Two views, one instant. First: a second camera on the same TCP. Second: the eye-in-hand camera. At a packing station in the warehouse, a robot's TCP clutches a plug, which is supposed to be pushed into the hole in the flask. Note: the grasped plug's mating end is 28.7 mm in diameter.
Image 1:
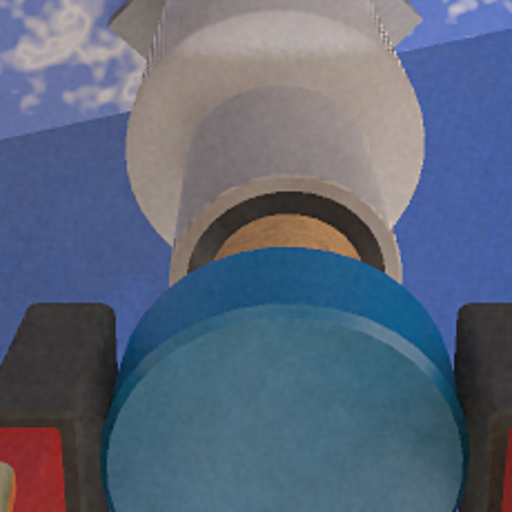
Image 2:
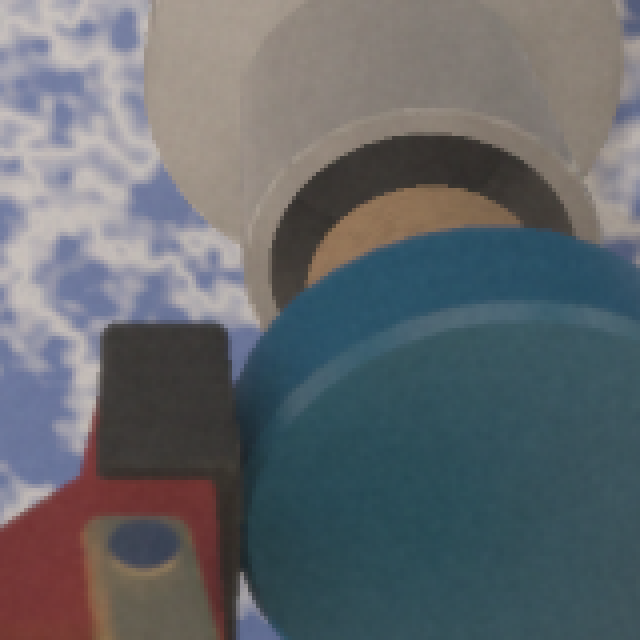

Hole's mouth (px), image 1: (286, 281)
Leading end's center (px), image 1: (287, 283)
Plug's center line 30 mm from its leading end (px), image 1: (285, 447)
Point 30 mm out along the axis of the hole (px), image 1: (298, 440)
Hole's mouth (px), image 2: (421, 267)
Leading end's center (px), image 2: (422, 287)
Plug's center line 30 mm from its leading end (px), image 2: (490, 501)
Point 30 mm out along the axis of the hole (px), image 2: (468, 473)
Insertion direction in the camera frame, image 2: [0.08, -0.42, 0.90]
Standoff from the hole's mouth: 2.0 mm
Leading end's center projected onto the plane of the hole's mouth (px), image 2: (420, 276)
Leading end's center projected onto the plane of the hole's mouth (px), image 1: (286, 275)
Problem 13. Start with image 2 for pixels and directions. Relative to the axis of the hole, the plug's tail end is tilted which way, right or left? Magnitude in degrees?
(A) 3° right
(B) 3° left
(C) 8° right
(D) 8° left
A
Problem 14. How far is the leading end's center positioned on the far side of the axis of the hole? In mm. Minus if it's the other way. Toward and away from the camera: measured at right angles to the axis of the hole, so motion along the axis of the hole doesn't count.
0.9
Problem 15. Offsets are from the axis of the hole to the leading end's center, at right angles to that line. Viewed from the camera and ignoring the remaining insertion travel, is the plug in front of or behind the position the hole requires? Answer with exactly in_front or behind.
behind
